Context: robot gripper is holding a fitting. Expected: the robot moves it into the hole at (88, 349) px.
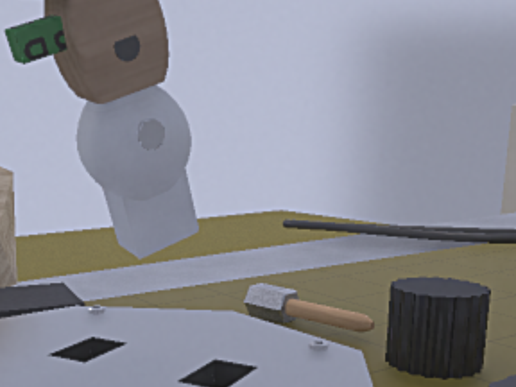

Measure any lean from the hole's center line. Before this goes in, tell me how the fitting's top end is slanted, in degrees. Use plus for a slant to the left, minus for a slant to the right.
+13°

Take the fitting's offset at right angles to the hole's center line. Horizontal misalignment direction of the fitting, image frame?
right

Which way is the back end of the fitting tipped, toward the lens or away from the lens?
Toward the lens

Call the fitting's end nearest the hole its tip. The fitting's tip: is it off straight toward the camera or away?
Away, by 17°.

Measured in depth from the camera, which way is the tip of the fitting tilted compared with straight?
Away from the camera

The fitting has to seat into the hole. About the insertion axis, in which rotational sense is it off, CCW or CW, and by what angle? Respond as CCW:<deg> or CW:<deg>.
CW:30

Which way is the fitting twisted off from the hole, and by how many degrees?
Clockwise, 30°
